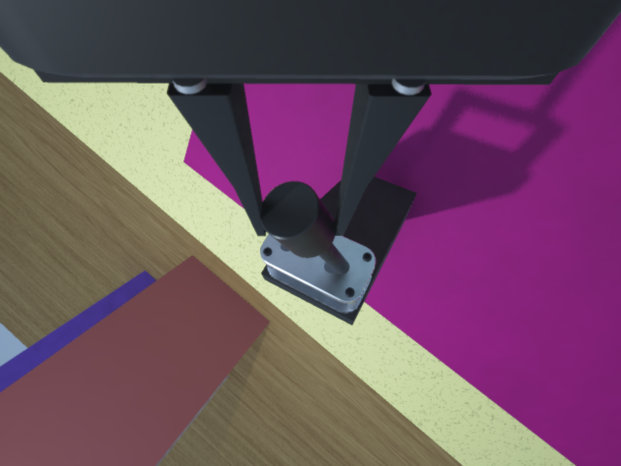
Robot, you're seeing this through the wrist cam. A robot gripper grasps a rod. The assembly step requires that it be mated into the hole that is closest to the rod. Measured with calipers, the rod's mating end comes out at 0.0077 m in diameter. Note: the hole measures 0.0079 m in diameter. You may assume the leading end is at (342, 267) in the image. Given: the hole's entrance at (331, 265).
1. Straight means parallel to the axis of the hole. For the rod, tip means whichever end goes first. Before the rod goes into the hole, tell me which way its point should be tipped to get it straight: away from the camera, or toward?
Toward

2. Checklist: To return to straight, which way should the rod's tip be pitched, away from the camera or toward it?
The tip should be pitched 6° toward the camera.

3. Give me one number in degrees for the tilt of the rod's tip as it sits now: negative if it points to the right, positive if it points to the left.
-14°

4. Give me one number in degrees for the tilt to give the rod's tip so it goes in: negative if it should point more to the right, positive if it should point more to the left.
+14°

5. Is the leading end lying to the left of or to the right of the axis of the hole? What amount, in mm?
Right, 5.4 mm

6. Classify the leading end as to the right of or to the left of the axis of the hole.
Right

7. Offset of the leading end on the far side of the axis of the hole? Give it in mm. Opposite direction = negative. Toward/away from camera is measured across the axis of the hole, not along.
-1.3

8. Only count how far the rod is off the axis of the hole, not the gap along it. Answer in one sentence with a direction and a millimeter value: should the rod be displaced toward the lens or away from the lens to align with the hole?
It should be displaced 1.3 mm away from the lens.
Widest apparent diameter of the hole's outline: 16 px
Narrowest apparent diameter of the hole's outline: 15 px
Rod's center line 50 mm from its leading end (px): (313, 235)
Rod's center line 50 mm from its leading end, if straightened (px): (345, 222)
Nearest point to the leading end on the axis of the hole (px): (331, 264)
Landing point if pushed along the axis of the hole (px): (342, 268)
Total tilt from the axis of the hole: 15 deg
